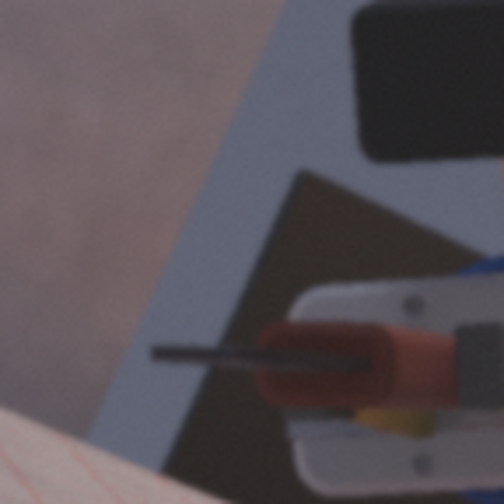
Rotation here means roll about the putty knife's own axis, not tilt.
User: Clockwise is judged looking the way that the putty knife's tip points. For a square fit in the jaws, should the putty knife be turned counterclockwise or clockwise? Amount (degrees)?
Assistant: 5° clockwise
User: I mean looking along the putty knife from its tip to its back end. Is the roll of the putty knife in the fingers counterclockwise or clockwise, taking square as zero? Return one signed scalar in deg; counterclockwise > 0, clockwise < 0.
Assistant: -5
